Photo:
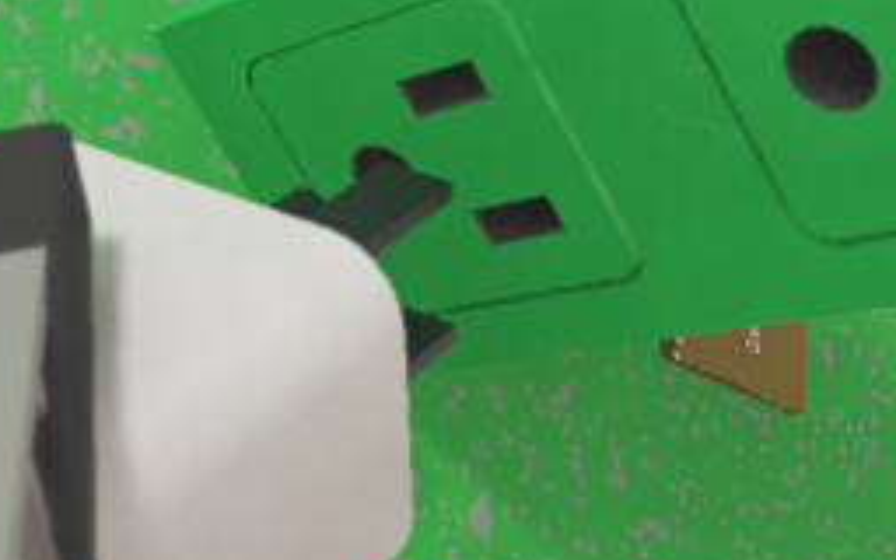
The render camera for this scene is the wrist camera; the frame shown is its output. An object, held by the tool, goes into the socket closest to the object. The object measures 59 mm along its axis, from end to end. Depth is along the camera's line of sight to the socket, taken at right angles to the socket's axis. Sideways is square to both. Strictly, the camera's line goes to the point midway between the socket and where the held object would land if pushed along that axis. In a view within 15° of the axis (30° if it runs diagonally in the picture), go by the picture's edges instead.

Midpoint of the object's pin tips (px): (372, 231)
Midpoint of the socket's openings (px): (435, 166)
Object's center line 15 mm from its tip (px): (249, 318)
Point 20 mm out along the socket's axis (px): (299, 307)
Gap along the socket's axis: 9.5 mm
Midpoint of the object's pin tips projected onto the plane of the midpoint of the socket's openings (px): (434, 167)
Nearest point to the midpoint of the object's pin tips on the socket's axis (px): (373, 230)

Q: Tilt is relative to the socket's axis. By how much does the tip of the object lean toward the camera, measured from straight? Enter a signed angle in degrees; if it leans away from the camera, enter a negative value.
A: -3°

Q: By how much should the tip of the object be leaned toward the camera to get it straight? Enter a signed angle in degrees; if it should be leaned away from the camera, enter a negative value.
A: 3°

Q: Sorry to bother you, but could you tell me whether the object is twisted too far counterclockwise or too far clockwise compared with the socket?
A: Clockwise

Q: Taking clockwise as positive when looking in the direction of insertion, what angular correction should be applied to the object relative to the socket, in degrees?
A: -27°

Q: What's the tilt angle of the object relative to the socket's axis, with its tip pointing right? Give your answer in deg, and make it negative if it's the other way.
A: 8

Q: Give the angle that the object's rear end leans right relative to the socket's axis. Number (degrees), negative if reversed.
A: -8

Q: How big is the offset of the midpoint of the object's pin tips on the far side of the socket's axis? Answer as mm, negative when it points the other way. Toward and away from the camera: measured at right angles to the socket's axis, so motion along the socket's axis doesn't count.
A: 0.2

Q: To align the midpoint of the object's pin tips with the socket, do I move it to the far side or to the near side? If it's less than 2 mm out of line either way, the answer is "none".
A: none
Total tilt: 8°
